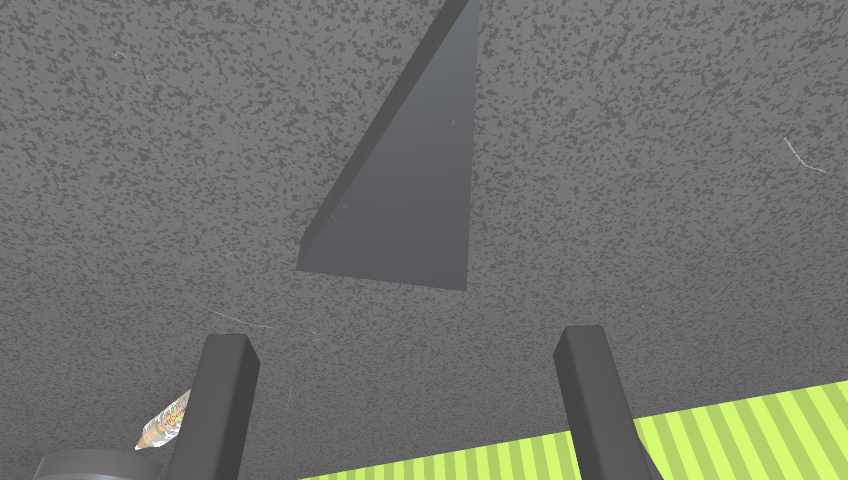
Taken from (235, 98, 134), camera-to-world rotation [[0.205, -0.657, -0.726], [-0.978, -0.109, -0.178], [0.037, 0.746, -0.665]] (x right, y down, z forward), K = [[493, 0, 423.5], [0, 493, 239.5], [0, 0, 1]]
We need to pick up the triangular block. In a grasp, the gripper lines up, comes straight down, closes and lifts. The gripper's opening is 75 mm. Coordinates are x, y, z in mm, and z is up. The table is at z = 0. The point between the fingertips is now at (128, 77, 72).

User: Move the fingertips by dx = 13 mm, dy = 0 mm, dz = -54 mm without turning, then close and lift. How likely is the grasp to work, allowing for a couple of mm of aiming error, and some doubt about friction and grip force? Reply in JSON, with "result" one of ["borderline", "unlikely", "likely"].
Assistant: {"result": "borderline"}

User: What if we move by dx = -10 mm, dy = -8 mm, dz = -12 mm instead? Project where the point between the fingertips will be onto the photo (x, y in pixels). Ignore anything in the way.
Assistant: (428, 326)

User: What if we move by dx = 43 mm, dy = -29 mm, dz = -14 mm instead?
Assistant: (577, 195)

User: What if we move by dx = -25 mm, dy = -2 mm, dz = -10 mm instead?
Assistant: (397, 358)

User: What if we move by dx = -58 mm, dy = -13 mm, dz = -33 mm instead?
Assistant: (412, 347)

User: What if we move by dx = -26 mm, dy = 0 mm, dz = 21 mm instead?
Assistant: (390, 469)

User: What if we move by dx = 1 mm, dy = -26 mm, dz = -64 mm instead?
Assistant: (481, 182)

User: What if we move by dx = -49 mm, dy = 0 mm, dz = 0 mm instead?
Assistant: (379, 422)

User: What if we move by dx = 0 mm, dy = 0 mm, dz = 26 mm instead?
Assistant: (409, 452)
